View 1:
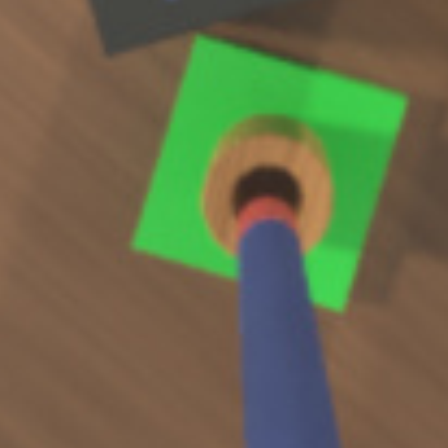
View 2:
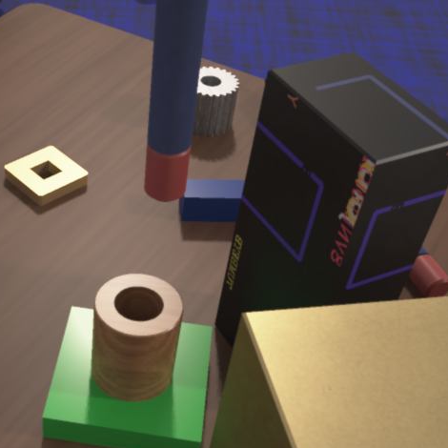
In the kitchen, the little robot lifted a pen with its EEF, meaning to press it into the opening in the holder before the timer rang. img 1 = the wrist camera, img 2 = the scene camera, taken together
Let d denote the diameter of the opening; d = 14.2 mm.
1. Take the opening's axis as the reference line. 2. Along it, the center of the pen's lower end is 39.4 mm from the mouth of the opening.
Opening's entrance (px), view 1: [267, 200]
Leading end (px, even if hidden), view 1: [266, 227]
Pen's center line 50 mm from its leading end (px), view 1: [277, 319]
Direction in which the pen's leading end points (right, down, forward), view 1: [-0.07, -0.05, 1.00]
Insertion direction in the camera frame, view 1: [-0.02, -0.01, 1.00]
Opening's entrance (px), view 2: [138, 303]
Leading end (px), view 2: [164, 190]
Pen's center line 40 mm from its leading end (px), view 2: [178, 40]
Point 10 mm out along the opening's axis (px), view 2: [141, 277]
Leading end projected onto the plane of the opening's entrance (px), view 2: [150, 303]
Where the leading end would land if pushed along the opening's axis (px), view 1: [269, 183]
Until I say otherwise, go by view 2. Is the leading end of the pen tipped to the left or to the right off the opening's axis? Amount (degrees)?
Right, 1°
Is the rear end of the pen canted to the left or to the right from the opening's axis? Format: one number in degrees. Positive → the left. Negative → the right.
1
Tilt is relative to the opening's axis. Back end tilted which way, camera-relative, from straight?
Toward the camera.
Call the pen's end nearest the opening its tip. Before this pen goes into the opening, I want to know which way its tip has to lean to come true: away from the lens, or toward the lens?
Toward the lens
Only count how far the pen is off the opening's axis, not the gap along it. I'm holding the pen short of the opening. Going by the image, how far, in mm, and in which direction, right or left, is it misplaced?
3.4 mm, right
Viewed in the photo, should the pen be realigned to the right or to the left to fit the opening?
Left
